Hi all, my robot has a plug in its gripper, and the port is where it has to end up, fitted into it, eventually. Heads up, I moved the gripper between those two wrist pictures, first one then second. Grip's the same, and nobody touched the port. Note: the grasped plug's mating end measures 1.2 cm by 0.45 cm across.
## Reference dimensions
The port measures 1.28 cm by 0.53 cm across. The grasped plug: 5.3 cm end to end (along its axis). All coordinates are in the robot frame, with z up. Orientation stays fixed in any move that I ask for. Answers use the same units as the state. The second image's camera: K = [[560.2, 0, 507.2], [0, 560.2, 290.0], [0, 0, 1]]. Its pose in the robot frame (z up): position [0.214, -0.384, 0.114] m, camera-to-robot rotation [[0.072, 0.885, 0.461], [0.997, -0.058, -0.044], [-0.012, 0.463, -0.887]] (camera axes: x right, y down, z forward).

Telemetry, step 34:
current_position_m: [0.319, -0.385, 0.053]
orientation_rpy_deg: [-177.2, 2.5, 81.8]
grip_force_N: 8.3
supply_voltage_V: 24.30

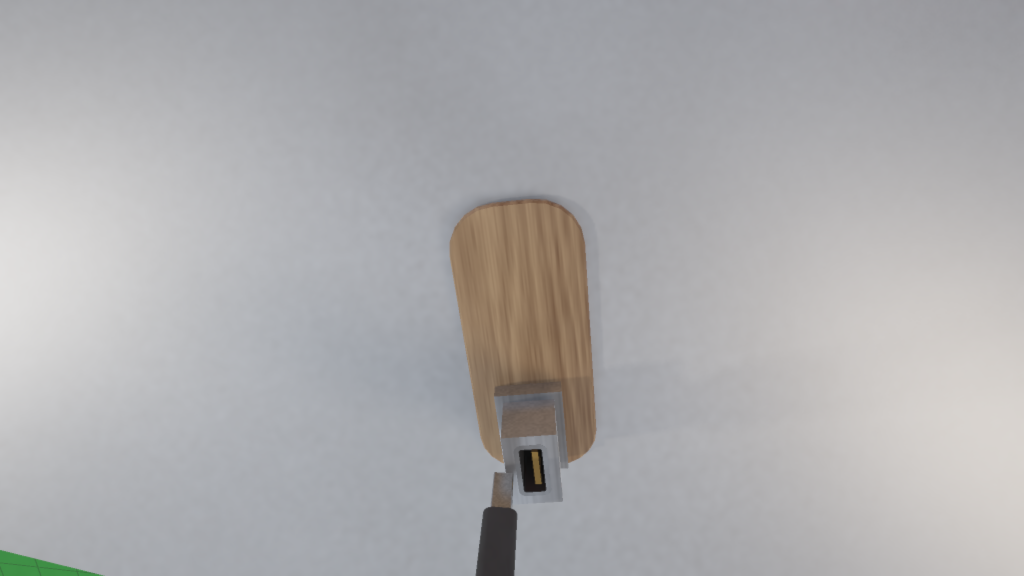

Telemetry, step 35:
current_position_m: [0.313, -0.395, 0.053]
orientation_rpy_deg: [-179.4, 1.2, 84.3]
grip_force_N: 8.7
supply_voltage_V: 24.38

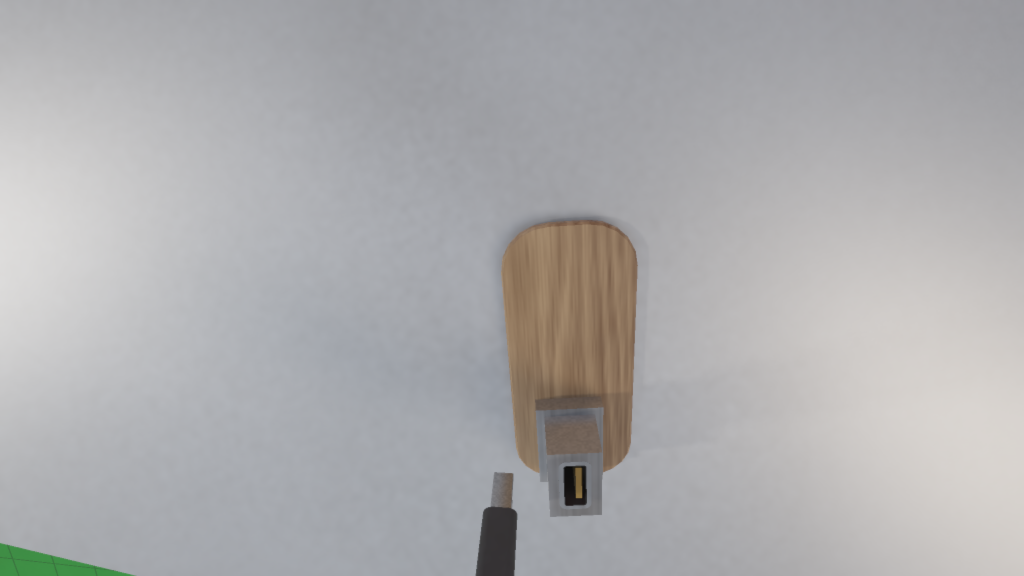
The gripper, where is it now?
[0.313, -0.395, 0.053]
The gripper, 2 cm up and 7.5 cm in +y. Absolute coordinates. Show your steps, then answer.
Now at [0.313, -0.395, 0.053]
Move by [0.000, 0.075, 0.020]
x: 0.313 + 0.000 = 0.313
y: -0.395 + 0.075 = -0.320
z: 0.053 + 0.020 = 0.073
Answer: [0.313, -0.320, 0.073]
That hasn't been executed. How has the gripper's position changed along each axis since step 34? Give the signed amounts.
[-0.006, -0.010, 0.000]
